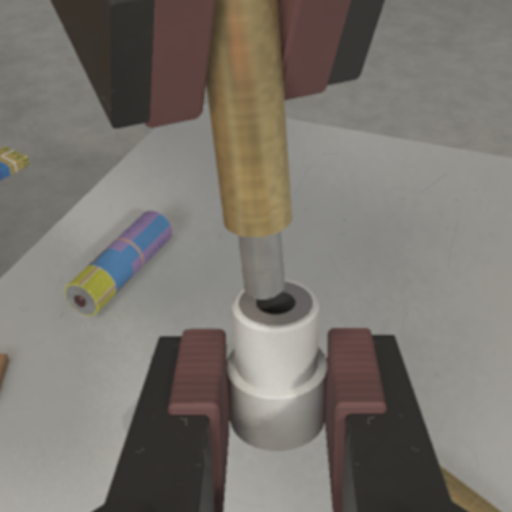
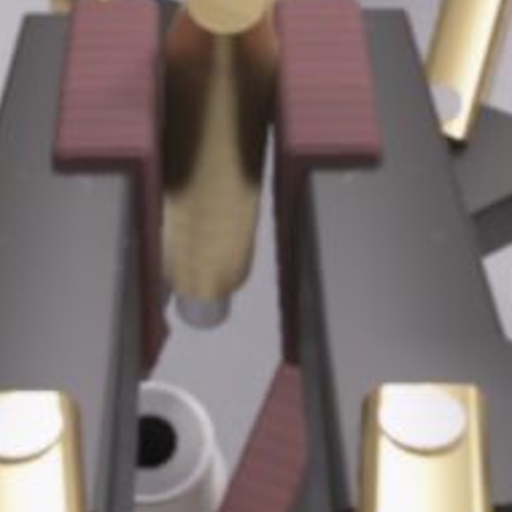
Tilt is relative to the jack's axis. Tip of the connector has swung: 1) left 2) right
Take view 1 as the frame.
2
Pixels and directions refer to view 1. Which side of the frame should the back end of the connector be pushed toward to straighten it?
Right
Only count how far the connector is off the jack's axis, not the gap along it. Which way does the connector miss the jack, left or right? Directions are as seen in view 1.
left
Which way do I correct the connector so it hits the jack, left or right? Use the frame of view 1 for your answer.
right
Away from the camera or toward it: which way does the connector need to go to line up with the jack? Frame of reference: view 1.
away
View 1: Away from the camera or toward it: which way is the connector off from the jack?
toward
